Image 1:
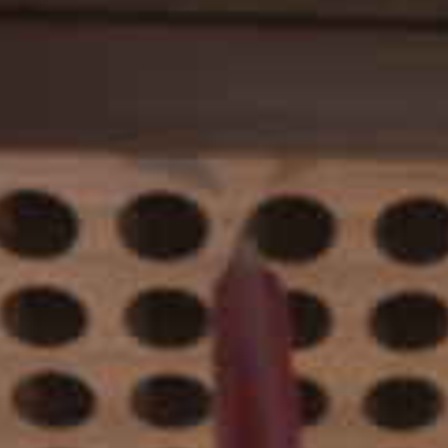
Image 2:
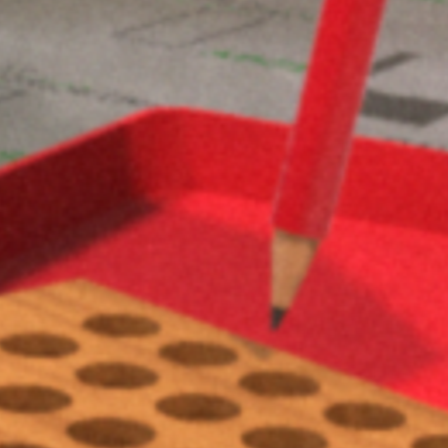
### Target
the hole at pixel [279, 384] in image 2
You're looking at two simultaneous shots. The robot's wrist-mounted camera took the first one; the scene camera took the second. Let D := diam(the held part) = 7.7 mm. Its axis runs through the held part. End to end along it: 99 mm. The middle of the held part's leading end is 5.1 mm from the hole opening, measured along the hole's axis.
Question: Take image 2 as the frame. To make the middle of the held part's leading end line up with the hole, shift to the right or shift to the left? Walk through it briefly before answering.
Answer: Leading end at (273, 330), hole at (279, 384)
Gap along the axis ≈ 5.1 mm
Pushed straight in, it lands at (271, 367)
Its miss has a component of 8.5 px to the left
Scale that way ≈ 7.7 px/mm
Offset = 8.5 / 7.7 = 1.1 mm
Answer: right
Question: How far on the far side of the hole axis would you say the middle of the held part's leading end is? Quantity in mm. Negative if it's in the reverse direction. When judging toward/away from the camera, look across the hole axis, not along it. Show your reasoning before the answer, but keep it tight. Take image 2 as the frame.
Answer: Image 2: leading end at (273, 330), hole at (279, 384)
Image 1: leading end at (243, 230), hole at (291, 229)
Let g be the gap along the axis, d the offset away from image 2's camera, and s the offset to the right in image 2
s ≈ -1.1 mm
In image 2 it looks 7.0 mm out along the axis: 0.94 g + 0.33 d = 7.0
In image 1 it looks 0.2 mm out along the axis: 0.65 g - 0.56 d - 0.51 s = 0.2
Solving: g = 5.1 mm, d = 6.6 mm
Answer: 6.6
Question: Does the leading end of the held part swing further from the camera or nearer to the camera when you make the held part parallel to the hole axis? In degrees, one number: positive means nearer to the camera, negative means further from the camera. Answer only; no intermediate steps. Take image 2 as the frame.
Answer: -5
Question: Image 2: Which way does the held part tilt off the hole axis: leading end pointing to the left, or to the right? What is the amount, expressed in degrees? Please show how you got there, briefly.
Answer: Leading end at (273, 330)
30 mm back along its center line: (329, 105)
If it were straight, that would be at (286, 101)
The difference has a component of 42.9 px to the right
At about 7.98 px/mm, that's 42.9 / 7.98 = 5.4 mm
Its rear end leans asin(5.4 / 30) = 10° that way, so its leading end points to the left
Answer: left, 10 deg
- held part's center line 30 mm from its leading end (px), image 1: (254, 391)
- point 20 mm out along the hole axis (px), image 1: (289, 354)
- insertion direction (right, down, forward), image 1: [-0.04, -0.63, 0.77]
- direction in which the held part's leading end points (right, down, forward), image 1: [-0.12, -0.47, 0.87]
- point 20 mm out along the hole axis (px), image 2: (288, 233)
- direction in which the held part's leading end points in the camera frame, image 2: [-0.27, 0.91, 0.30]
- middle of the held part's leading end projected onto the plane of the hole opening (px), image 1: (245, 201)
